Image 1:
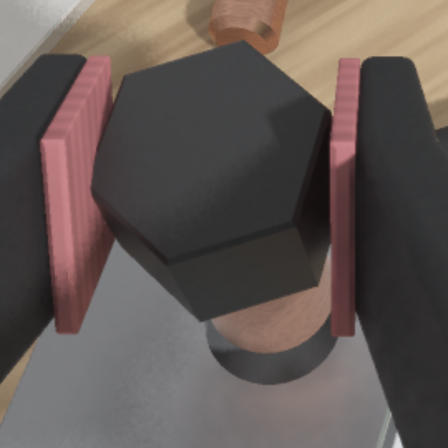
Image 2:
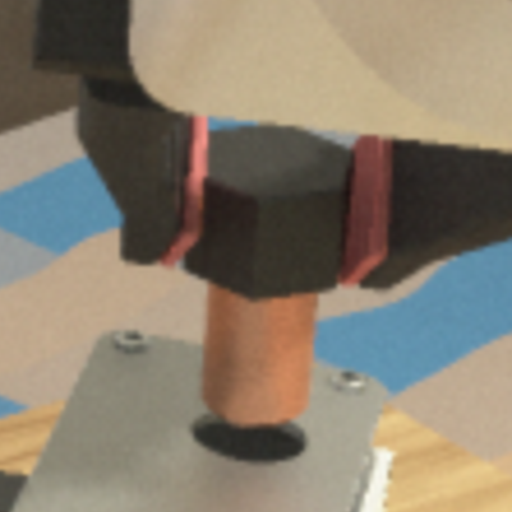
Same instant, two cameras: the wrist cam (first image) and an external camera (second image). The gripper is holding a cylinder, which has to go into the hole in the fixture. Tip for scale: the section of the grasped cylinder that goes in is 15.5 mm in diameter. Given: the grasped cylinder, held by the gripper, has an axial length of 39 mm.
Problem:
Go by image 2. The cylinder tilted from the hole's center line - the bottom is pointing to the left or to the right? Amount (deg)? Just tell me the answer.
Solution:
3.0° right

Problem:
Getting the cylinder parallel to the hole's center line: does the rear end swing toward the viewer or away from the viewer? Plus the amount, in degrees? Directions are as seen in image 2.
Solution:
4.2° away

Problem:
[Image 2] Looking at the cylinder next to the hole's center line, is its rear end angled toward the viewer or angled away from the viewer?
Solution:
Toward

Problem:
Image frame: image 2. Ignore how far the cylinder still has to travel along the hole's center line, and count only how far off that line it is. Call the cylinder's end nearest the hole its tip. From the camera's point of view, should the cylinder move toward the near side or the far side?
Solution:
Toward the near side.

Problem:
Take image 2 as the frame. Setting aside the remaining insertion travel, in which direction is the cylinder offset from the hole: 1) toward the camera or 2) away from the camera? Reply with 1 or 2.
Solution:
2
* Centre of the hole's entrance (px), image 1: [273, 319]
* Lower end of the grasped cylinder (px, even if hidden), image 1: [273, 295]
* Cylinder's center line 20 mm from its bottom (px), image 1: [242, 226]
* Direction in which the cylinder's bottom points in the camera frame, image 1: [0.11, 0.50, 0.86]
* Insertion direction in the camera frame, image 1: [0.04, 0.56, 0.83]
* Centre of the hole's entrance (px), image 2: [249, 435]
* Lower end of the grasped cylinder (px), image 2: [254, 408]
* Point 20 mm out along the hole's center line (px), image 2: [266, 306]
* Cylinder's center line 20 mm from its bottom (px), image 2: [263, 282]
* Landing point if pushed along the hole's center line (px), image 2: [251, 431]
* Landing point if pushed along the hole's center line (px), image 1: [276, 308]
